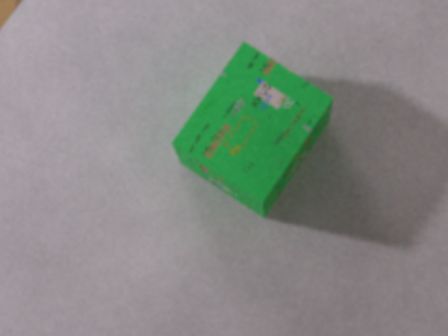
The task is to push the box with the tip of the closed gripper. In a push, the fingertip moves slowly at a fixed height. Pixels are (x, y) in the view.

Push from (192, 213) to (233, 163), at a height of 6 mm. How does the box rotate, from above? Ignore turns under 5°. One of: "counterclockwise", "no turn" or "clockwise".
no turn
